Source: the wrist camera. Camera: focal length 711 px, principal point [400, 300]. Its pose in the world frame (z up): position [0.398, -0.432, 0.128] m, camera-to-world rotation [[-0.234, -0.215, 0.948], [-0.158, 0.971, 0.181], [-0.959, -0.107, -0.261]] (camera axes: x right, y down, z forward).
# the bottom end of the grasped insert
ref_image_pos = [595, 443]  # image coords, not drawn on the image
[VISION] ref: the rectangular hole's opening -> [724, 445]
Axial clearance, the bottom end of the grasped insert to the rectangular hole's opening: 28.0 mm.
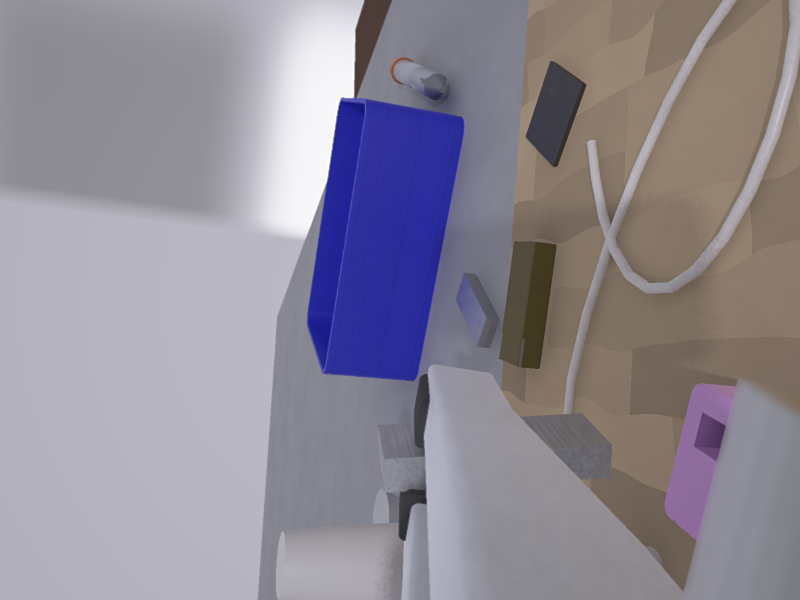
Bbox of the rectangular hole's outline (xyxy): [693, 412, 760, 483]
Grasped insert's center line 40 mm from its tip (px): [391, 456]
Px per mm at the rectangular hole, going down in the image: 5.0
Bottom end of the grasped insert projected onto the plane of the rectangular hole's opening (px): [716, 451]

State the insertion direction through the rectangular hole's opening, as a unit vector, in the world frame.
[0.00, 0.00, -1.00]

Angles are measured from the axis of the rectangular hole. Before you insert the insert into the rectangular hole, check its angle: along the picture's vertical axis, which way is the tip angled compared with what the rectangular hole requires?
Up

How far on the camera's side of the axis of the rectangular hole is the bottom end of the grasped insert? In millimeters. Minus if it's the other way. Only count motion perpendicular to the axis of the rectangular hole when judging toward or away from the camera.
-2.5

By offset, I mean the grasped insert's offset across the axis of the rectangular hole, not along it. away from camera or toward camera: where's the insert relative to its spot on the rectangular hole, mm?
away from camera, 2.5 mm

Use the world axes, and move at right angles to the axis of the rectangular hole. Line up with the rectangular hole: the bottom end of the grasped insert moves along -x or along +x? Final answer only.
-x

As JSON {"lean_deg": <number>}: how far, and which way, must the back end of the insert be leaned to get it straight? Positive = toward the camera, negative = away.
{"lean_deg": 11}

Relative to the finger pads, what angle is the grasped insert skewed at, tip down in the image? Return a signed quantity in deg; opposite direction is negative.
-10

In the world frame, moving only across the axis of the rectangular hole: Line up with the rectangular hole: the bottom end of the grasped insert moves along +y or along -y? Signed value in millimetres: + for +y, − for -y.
-2.0

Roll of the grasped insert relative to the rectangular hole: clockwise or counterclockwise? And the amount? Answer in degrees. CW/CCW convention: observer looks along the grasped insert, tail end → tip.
0 degrees
